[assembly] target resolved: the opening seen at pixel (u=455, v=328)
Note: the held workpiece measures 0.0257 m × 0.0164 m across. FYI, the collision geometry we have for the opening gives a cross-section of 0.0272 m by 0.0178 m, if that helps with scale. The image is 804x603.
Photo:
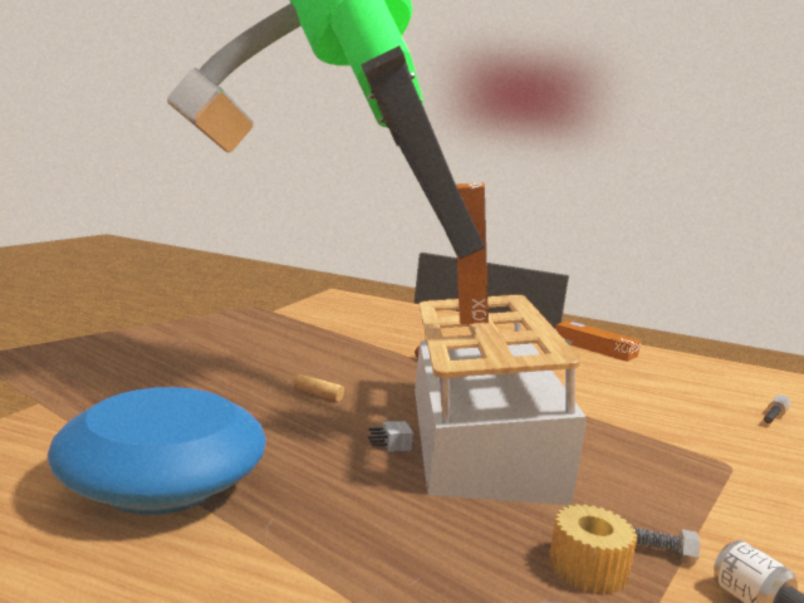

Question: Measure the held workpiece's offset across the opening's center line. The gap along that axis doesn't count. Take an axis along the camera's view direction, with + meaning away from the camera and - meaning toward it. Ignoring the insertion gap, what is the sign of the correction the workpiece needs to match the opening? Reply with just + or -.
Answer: +
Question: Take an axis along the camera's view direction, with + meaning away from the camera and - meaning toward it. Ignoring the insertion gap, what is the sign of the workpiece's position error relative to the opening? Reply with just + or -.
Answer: -
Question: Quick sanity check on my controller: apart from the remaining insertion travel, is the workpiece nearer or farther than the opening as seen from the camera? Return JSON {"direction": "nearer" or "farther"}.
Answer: {"direction": "nearer"}
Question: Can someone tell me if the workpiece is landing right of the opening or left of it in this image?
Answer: It's landing right of it.
